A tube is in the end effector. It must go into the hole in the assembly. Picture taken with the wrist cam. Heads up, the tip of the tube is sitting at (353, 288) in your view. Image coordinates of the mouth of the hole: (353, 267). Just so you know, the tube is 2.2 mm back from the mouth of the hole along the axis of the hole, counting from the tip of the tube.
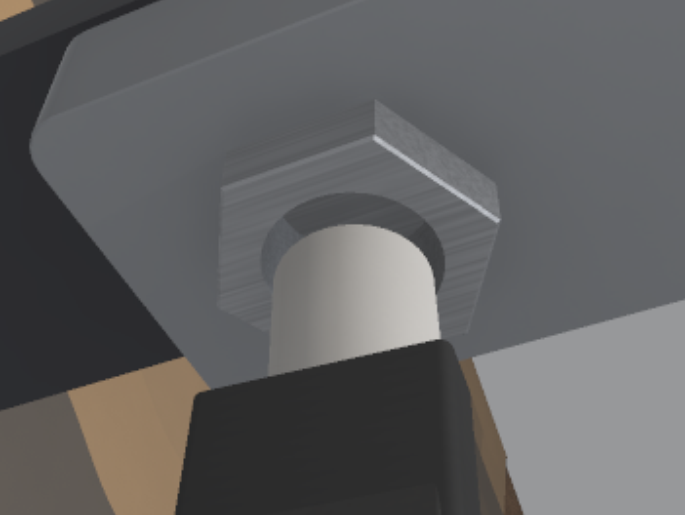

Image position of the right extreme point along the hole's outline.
(444, 270)
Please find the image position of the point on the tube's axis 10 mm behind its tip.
(355, 344)
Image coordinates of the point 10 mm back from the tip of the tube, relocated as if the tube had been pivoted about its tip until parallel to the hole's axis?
(352, 345)
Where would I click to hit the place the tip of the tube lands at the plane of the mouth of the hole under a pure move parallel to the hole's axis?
(354, 277)
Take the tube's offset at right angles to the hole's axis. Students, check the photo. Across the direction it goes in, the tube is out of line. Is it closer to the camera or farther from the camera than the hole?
Farther
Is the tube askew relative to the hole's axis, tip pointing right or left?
Left
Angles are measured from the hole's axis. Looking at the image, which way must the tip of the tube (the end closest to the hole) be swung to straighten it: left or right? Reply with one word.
right
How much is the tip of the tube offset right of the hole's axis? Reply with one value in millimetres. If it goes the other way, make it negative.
0.2
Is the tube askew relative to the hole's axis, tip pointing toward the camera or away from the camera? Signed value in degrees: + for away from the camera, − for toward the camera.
0.8
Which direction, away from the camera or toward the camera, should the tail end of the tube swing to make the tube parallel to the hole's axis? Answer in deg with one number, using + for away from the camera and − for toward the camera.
0.8
